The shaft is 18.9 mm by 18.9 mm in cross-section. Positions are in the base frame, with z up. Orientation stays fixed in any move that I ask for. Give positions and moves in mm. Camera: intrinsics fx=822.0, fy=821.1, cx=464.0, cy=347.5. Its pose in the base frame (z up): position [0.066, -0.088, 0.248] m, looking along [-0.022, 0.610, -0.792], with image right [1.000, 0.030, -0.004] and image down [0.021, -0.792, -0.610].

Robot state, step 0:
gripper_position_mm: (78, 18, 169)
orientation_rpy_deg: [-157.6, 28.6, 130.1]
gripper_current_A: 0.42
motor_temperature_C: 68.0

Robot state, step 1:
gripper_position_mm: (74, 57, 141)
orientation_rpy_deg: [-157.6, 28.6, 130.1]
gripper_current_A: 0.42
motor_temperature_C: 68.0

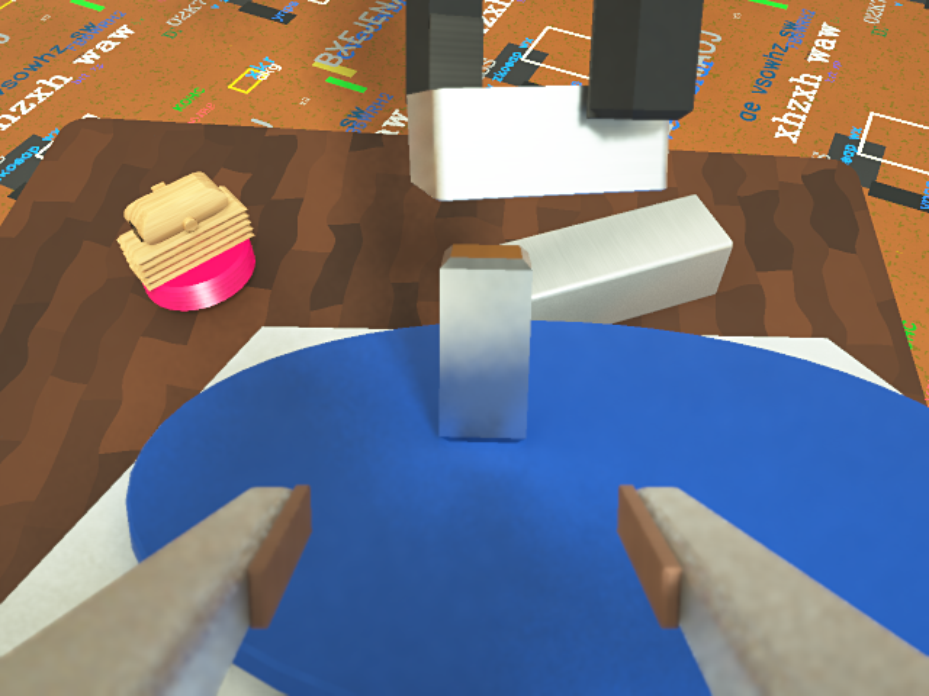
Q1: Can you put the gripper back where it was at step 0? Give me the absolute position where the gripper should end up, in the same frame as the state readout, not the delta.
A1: (78, 18, 169)
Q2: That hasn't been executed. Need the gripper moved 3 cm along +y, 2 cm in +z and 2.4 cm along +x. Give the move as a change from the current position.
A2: (24, 30, 20)
